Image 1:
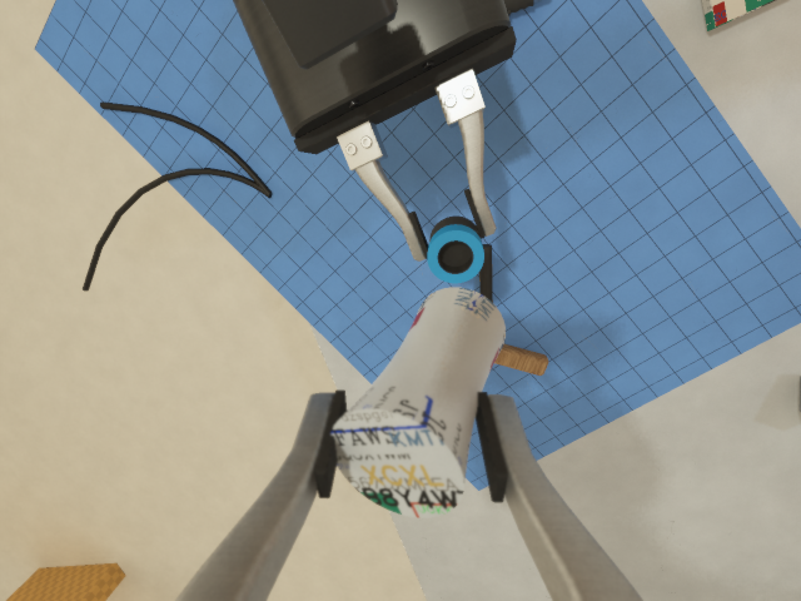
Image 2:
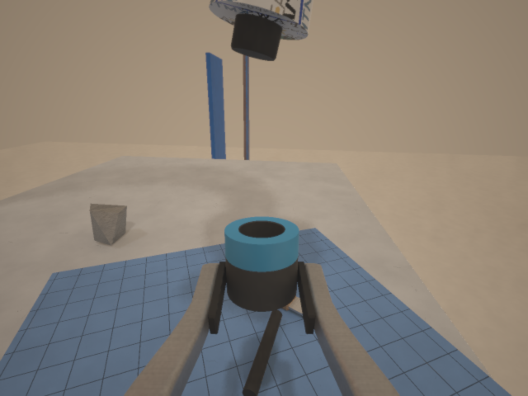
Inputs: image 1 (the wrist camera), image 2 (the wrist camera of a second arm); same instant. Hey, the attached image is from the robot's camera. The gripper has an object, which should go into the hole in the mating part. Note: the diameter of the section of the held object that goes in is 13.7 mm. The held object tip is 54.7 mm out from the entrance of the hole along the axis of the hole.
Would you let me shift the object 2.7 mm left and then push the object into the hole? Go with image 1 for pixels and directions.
Not yet. Tilt the object's rear end 14.4° right, pivoting on its tip. Then make that move, and guide it straight in.
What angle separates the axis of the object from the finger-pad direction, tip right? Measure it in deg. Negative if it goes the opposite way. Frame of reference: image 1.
19.4
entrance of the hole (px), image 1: (455, 257)
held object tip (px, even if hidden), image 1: (465, 316)
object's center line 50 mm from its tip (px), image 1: (416, 417)
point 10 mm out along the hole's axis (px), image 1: (455, 266)
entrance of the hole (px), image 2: (261, 228)
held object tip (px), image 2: (253, 54)
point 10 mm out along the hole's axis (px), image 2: (261, 200)
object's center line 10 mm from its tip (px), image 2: (260, 15)
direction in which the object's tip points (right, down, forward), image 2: [-0.23, 0.91, 0.35]
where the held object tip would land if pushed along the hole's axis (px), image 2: (254, 227)
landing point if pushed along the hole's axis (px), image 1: (461, 257)
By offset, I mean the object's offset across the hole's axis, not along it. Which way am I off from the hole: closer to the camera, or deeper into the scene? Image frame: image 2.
Deeper into the scene.
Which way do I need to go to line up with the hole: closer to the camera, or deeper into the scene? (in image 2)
Closer to the camera.
